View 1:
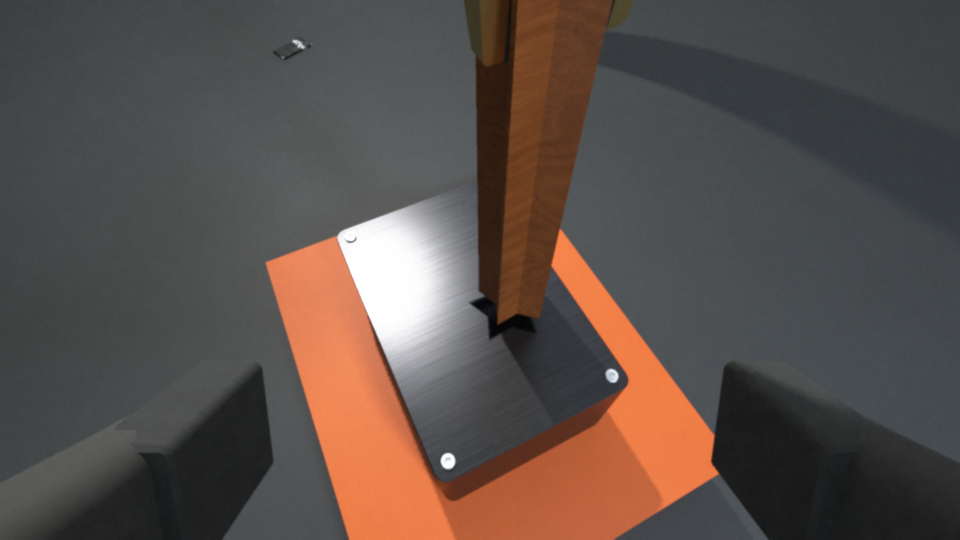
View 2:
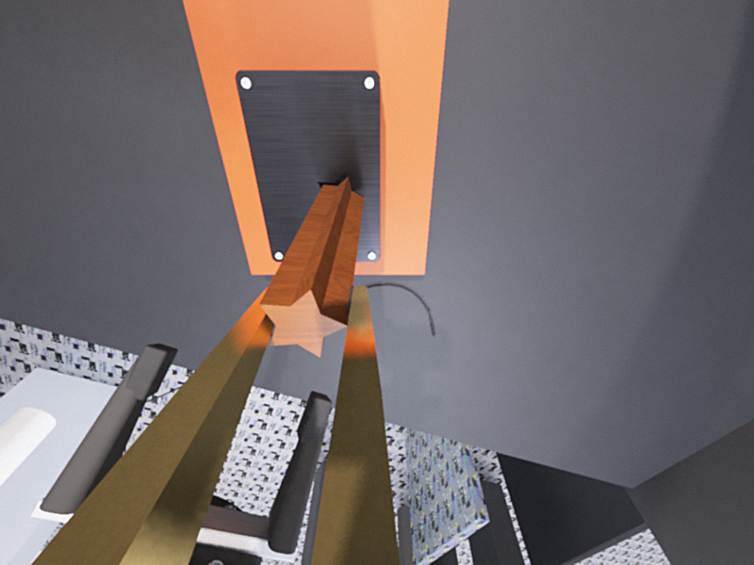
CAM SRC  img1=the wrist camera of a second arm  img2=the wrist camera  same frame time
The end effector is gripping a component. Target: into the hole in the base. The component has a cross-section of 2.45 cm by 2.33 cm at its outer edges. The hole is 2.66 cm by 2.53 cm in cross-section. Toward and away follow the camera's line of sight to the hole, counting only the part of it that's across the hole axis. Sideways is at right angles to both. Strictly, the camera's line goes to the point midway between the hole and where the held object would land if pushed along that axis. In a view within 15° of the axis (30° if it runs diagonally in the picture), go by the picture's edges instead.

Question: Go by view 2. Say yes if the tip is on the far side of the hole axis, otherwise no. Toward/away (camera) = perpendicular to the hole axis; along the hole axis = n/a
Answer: no

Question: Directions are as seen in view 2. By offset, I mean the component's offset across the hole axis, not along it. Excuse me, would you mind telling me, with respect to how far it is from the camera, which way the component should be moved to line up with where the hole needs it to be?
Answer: Farther from the camera

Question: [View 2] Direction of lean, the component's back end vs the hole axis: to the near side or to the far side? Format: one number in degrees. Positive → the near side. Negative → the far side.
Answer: 0

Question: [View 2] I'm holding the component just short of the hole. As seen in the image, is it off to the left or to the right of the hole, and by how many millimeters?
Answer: To the right, 2.2 mm

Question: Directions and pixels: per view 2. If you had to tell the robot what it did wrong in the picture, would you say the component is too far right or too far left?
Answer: I'd say it's too far right.
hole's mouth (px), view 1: (507, 307)
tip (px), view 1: (513, 296)
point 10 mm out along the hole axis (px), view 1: (508, 294)
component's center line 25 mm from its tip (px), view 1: (517, 258)
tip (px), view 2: (342, 197)
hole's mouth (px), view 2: (338, 196)
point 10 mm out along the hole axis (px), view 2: (336, 202)
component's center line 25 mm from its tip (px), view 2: (337, 212)
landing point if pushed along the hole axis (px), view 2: (343, 195)
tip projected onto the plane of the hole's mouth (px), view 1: (512, 303)

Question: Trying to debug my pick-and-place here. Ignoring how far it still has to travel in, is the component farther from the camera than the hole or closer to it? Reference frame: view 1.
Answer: Farther
